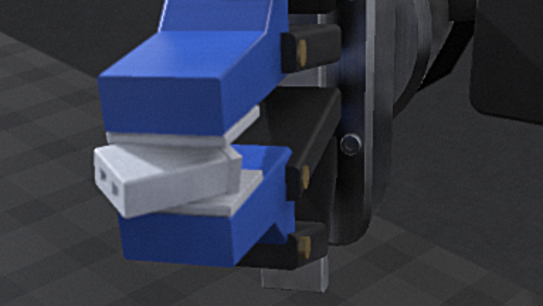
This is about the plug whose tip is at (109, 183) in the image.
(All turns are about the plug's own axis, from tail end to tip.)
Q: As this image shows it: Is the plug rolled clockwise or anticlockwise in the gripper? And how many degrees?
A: Clockwise, 15.5 deg
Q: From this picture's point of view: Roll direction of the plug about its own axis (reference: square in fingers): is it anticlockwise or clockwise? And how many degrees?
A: Clockwise, 15.5 deg
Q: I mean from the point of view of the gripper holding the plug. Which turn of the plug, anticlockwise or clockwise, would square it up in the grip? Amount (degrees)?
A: Clockwise, 15.5 deg
